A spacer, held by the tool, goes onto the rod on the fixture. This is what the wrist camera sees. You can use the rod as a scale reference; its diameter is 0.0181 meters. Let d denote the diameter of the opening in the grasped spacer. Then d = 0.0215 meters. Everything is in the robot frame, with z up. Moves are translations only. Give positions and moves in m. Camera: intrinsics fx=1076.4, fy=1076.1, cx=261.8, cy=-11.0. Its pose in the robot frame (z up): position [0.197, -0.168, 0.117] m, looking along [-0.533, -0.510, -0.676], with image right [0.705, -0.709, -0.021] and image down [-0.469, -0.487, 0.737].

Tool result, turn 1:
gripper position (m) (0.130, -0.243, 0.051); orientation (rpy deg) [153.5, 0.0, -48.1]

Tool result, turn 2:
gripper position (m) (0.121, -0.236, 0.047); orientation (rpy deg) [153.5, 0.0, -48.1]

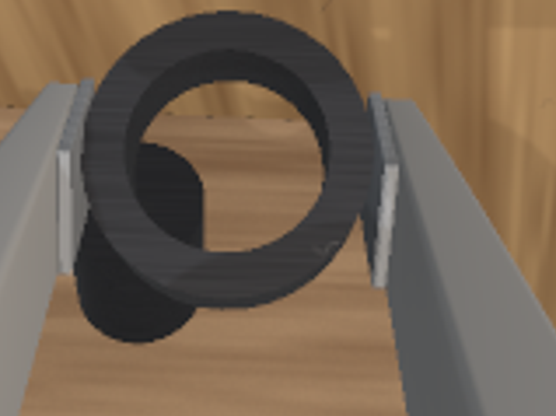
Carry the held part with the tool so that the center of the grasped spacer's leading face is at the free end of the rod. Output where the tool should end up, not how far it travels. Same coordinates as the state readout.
(0.101, -0.238, 0.041)
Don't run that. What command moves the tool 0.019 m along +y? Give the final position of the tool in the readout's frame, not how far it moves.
(0.121, -0.217, 0.047)
